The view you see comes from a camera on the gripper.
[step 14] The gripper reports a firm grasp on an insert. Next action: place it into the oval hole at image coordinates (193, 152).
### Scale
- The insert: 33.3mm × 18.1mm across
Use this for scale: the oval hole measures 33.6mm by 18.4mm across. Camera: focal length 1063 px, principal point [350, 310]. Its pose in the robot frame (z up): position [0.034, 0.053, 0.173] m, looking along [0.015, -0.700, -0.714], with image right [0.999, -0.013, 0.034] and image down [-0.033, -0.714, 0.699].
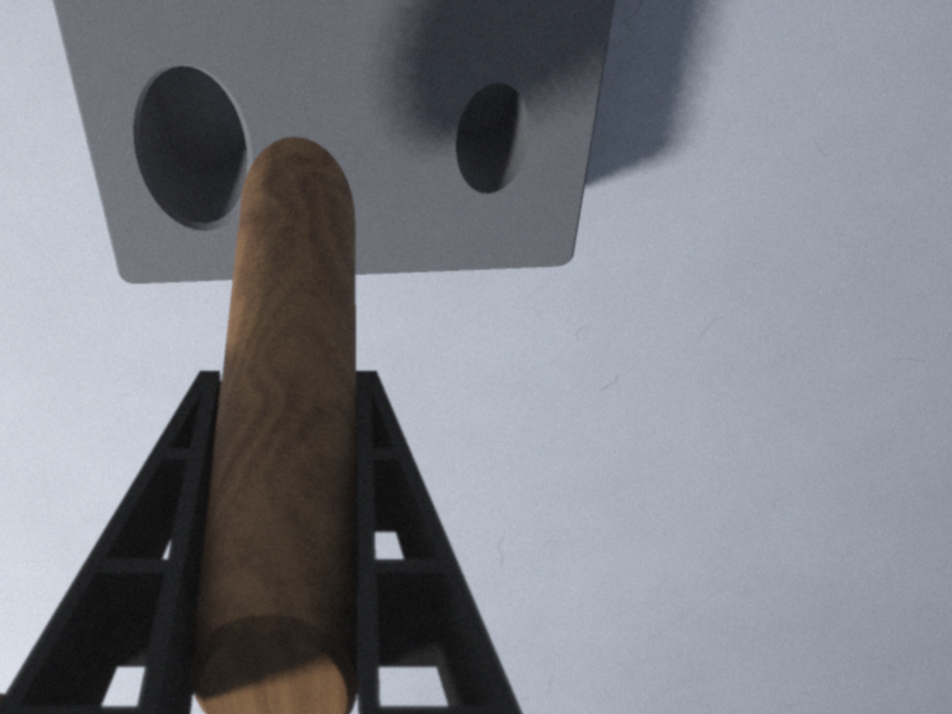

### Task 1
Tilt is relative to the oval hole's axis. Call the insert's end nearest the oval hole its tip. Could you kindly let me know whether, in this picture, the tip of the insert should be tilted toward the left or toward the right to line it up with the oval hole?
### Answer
The tip should be tilted toward the left.

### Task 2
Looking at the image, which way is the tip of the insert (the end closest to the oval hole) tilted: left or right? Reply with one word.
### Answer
right

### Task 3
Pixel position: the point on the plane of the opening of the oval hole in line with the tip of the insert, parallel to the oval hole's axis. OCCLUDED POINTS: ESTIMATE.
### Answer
[298, 137]

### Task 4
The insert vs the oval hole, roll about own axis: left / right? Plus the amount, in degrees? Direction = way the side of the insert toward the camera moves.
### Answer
Right, 1°

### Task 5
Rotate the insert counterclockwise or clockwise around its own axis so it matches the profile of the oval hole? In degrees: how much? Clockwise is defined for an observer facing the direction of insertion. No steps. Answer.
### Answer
Counterclockwise, 1°

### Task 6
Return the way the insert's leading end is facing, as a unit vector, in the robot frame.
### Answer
[0.03, 0.04, -1.00]

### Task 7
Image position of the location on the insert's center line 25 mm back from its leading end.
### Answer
[292, 333]

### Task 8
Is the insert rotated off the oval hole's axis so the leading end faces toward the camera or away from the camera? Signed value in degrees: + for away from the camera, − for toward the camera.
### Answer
-2

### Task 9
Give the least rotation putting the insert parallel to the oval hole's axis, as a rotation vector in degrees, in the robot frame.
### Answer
[-2, 2, 0]

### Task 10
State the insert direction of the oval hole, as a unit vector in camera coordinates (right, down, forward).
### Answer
[-0.03, -0.70, 0.71]

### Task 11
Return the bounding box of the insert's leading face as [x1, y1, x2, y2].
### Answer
[248, 139, 347, 284]

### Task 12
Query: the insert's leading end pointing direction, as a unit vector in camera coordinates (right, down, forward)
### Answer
[0.00, -0.72, 0.69]

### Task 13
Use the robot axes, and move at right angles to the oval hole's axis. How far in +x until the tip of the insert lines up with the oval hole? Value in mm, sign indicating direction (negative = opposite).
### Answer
-18.4

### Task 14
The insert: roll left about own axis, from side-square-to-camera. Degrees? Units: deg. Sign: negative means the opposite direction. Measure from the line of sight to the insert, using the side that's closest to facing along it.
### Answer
4

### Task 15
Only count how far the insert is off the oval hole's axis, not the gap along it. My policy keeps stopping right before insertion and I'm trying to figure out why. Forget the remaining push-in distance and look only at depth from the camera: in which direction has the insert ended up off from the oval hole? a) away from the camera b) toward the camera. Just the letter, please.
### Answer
b
